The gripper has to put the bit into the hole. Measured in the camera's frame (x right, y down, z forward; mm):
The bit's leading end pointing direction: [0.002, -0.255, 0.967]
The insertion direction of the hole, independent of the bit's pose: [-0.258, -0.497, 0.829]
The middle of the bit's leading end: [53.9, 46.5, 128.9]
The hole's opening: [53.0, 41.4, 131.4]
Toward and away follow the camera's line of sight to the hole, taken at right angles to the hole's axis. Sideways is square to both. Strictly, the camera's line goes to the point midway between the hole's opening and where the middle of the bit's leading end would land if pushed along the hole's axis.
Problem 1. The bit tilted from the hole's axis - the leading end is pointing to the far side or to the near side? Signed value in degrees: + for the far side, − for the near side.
22
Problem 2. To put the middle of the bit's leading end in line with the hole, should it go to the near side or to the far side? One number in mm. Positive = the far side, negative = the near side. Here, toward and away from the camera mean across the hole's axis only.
-2.3
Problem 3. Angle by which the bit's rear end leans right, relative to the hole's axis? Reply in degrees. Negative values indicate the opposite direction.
-2
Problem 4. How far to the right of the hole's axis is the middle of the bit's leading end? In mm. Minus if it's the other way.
-2.1
